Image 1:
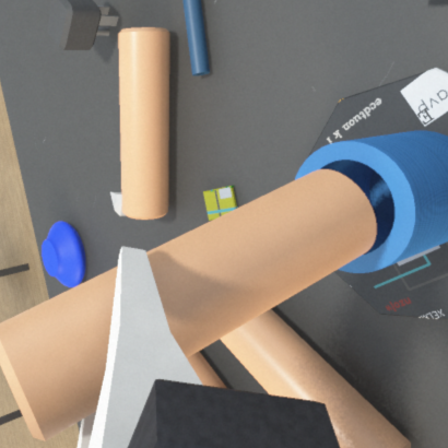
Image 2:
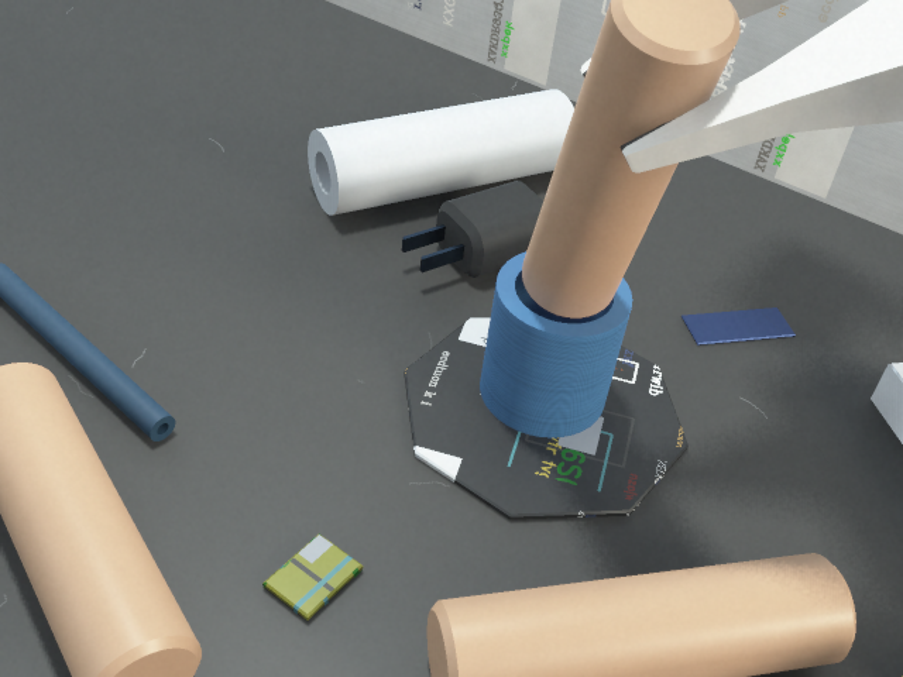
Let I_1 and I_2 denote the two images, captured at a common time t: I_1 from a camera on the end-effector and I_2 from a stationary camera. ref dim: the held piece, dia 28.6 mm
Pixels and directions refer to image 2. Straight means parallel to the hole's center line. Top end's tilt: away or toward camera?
toward

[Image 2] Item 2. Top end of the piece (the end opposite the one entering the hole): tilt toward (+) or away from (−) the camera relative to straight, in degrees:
16°

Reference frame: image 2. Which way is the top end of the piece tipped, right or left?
It's tipped right.
